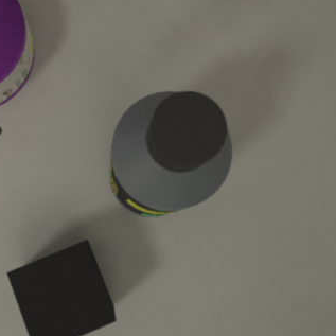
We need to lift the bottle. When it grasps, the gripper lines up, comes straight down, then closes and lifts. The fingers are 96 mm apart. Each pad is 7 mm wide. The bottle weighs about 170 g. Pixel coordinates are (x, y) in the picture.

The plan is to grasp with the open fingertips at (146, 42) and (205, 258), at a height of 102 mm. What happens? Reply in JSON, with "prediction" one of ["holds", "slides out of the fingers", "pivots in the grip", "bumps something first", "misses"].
{"prediction": "holds"}
